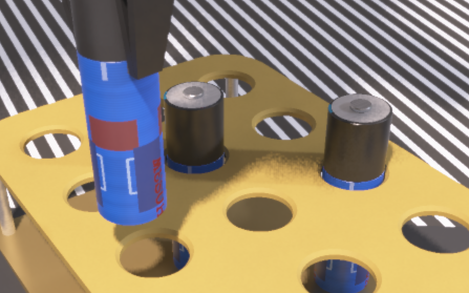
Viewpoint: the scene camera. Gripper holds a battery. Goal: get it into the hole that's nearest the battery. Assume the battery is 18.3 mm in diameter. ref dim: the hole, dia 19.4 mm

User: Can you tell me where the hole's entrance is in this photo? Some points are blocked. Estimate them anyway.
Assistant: (154, 251)

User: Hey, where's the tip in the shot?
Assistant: (132, 205)

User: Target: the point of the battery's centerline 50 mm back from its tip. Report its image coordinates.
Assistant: (114, 24)

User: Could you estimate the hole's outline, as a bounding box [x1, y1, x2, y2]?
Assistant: [119, 229, 189, 275]

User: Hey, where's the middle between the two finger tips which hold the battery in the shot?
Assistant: (117, 56)

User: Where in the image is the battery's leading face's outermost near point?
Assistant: (133, 226)

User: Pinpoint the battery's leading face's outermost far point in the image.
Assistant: (130, 185)

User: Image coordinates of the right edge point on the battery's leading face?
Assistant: (166, 202)

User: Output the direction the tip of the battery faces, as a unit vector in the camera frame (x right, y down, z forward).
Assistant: [0.05, 0.78, 0.62]

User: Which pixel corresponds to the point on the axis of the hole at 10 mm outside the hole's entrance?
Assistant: (152, 222)

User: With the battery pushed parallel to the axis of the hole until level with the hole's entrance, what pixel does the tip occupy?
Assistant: (136, 246)

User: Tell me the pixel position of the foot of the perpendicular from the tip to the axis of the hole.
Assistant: (151, 210)

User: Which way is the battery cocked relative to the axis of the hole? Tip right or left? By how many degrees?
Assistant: 0°

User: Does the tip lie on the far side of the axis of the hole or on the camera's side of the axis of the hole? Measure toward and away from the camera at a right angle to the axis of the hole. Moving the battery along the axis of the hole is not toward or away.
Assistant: Far side

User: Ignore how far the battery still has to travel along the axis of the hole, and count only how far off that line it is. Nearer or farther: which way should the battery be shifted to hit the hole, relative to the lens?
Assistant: Nearer
